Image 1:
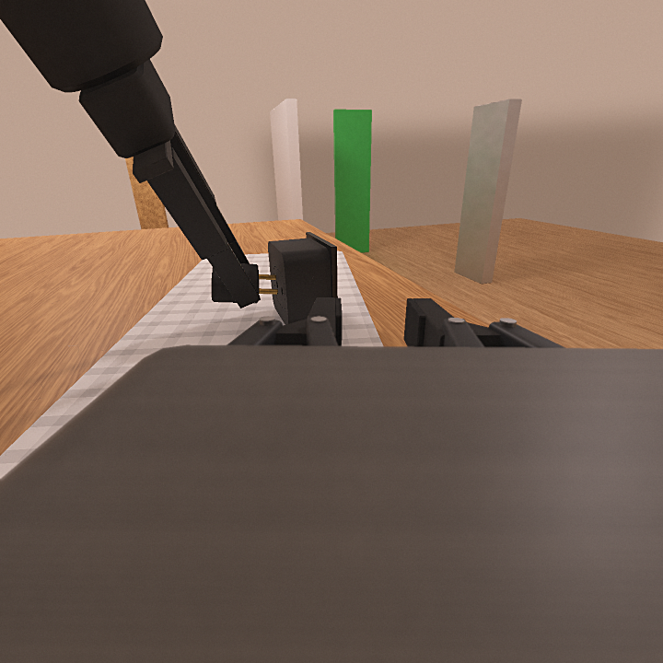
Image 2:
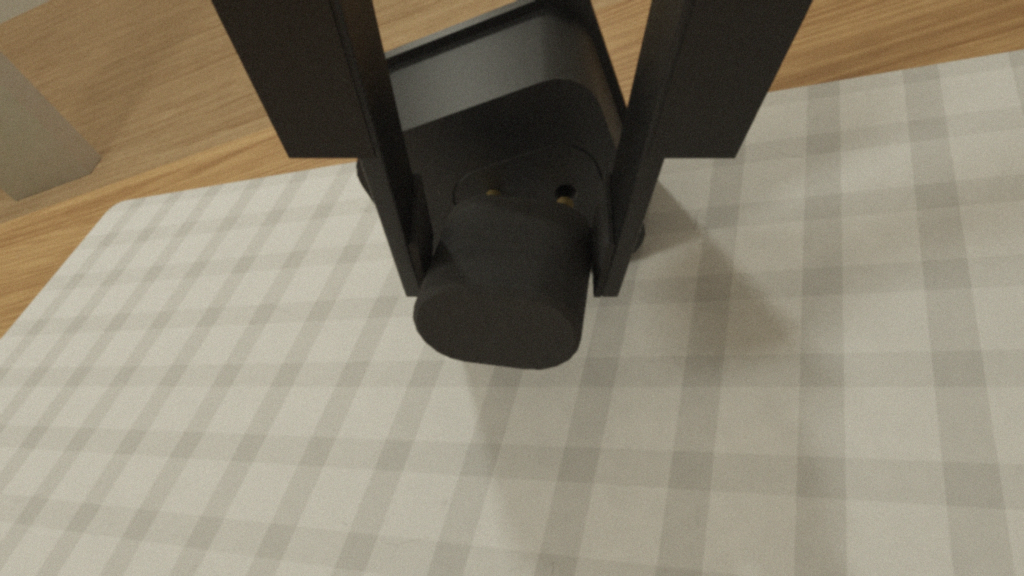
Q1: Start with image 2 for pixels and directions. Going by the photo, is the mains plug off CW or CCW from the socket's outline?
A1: It's off 22.1° CW.
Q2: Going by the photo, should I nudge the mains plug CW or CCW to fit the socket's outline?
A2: Nudge it 22.1° CCW.
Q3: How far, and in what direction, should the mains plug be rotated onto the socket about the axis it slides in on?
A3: 22.1 degrees counterclockwise
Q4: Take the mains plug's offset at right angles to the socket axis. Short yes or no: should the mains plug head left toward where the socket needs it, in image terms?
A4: No
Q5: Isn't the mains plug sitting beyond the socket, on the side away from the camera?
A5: No
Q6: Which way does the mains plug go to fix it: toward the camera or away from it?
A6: Away from the camera, 3.1 mm.
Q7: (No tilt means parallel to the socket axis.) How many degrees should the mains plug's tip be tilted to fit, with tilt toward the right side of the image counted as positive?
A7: -8.9°
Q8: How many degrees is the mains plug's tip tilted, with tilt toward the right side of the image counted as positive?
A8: 8.9°
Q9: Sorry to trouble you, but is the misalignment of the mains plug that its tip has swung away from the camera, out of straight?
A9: Yes
